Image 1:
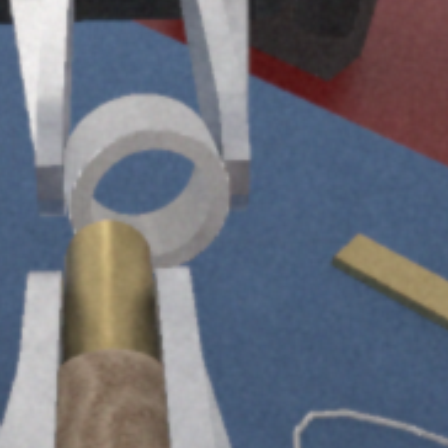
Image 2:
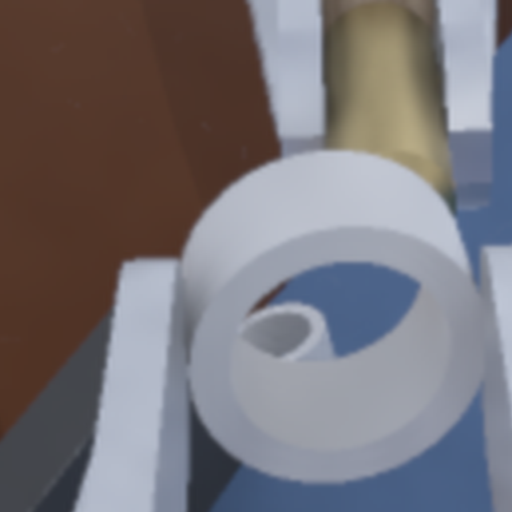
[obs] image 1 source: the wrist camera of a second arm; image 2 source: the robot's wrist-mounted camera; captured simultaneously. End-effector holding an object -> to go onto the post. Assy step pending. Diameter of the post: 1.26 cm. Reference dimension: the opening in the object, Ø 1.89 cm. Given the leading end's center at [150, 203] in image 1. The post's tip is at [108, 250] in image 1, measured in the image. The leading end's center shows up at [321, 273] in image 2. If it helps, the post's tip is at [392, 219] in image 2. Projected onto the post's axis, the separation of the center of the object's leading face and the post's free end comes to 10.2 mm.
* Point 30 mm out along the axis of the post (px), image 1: [106, 149]
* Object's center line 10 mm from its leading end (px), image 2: [337, 341]
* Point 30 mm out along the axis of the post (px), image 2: [409, 428]
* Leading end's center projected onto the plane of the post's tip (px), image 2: [320, 209]
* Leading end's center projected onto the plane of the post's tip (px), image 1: [154, 240]
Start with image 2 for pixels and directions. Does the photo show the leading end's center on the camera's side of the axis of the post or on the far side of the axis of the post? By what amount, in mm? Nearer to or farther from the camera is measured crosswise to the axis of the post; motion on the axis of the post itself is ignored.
1.5 mm to the camera's side
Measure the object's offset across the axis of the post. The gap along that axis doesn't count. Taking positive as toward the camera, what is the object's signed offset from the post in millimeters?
+1.5 mm
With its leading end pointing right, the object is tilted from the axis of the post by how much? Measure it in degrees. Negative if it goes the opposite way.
-7
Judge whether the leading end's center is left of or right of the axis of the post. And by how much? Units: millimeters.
6.8 mm left
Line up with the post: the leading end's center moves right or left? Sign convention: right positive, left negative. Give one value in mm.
6.8
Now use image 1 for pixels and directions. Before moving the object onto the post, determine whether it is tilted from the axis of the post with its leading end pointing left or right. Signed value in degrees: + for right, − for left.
7
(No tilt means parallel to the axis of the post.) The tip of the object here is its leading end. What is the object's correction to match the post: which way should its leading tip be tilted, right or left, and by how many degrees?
Left, 7 degrees
